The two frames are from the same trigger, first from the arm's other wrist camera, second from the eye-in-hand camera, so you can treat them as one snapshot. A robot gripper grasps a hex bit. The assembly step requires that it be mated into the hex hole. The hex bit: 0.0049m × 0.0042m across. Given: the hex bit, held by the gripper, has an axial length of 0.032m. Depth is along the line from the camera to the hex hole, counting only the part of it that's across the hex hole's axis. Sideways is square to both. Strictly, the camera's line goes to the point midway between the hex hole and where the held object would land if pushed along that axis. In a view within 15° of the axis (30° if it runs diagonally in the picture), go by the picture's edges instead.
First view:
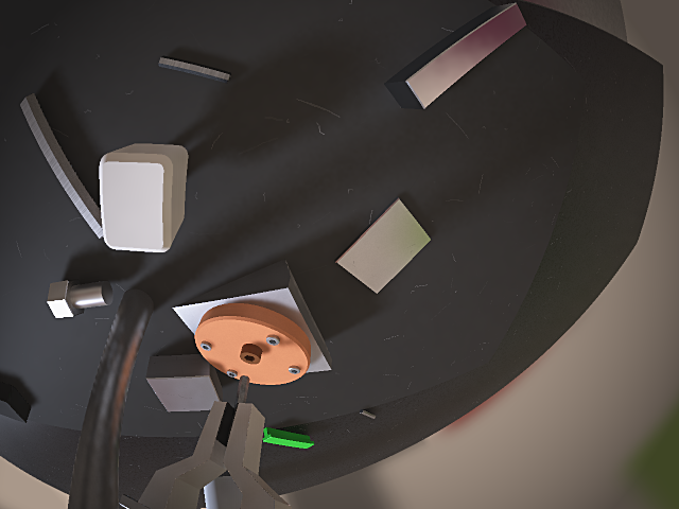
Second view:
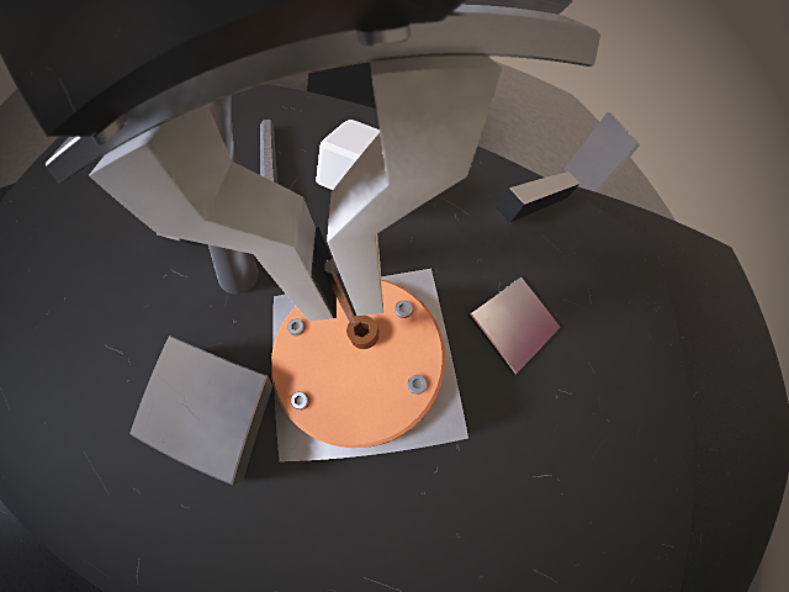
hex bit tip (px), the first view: [245, 377]
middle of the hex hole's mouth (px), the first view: [249, 358]
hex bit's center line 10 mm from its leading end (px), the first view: [241, 395]
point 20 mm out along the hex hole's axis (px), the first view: [241, 392]
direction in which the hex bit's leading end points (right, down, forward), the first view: [-0.03, -0.59, 0.81]
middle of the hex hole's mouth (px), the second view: [361, 329]
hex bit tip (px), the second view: [355, 317]
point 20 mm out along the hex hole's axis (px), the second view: [349, 305]
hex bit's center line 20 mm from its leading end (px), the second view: [342, 289]
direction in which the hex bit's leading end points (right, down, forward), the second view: [0.05, 0.42, 0.91]
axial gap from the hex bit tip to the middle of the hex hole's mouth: 11.2 mm
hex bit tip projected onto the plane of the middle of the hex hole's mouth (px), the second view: [361, 329]
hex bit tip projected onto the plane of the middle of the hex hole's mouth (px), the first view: [249, 358]
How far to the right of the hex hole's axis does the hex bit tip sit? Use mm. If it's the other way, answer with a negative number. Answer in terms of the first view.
-0.1
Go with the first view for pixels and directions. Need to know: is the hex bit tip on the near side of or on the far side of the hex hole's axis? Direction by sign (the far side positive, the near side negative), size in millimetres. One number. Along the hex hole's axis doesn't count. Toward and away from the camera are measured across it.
0.0
